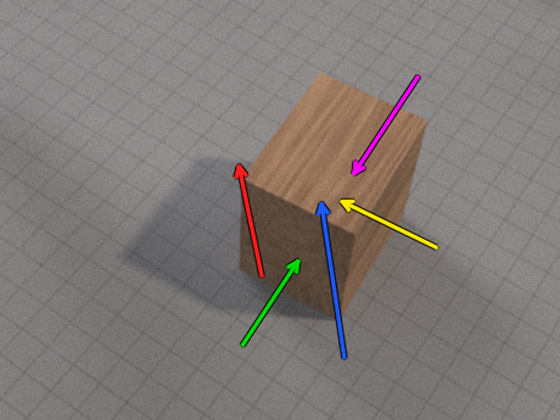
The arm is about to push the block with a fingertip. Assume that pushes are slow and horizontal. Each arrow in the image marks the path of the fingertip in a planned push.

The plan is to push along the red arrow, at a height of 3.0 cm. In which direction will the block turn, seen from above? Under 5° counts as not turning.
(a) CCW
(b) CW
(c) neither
b
